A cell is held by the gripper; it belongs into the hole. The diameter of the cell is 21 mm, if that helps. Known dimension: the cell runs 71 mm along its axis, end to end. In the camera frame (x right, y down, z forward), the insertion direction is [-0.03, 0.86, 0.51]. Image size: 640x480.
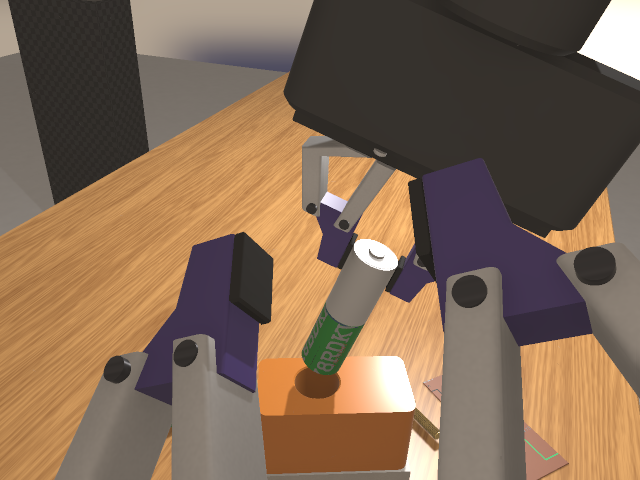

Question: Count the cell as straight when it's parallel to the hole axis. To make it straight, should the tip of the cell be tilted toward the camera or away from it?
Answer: The tip should be tilted 5° toward the camera.
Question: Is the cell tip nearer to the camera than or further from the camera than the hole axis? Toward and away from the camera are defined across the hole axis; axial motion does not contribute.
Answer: further
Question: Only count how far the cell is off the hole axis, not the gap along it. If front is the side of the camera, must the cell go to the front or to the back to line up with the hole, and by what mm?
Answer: To the front, 6 mm.
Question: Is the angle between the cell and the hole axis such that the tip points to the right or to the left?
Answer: left
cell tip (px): (321, 358)
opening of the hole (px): (317, 381)
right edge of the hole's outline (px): (339, 382)
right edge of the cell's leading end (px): (340, 364)
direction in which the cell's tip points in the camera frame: [-0.33, 0.76, 0.56]
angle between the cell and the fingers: 0 deg
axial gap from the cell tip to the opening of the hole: 10 mm
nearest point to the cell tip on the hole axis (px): (317, 366)
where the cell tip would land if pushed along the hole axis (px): (320, 373)
